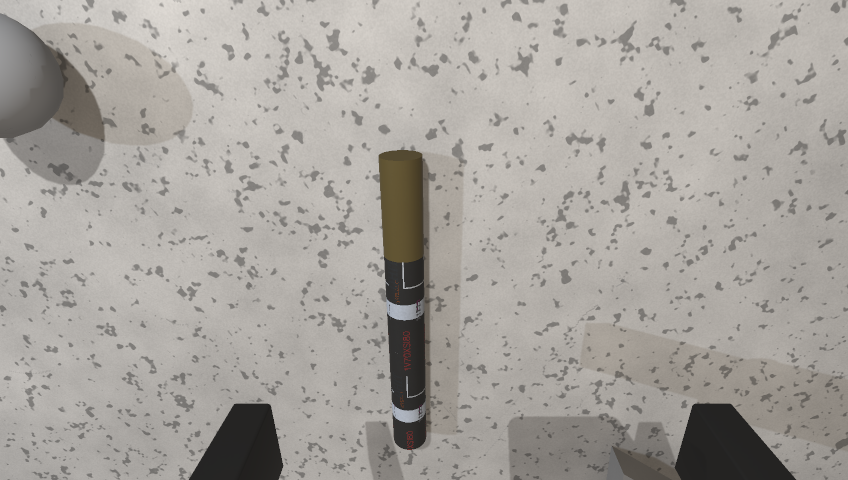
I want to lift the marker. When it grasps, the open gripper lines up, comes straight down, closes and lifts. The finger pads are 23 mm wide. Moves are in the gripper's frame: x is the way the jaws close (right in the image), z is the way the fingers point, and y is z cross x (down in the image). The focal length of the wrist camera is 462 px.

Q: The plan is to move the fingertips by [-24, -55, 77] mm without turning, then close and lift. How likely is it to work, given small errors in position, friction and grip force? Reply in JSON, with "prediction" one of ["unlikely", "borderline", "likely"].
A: {"prediction": "borderline"}

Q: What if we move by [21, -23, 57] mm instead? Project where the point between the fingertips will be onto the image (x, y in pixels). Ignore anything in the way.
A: [525, 256]

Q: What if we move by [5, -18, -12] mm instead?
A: [507, 421]
